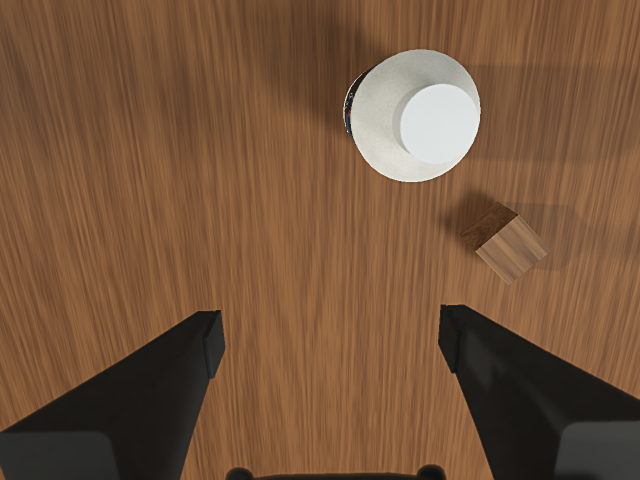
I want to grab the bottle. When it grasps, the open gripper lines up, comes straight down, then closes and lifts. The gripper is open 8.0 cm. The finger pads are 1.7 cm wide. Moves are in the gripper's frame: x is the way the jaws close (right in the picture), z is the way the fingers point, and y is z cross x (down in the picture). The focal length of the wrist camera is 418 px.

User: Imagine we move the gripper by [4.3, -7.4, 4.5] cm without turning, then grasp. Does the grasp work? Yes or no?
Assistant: Yes

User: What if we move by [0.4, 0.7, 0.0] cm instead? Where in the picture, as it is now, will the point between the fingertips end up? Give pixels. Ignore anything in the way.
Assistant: [340, 341]

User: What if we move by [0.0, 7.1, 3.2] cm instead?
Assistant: [333, 418]

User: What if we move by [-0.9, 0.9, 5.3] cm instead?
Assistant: [310, 287]

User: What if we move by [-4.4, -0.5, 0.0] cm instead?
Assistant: [212, 316]

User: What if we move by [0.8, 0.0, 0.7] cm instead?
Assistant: [351, 317]

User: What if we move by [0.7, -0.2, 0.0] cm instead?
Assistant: [350, 321]

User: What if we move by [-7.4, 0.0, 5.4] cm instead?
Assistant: [179, 273]
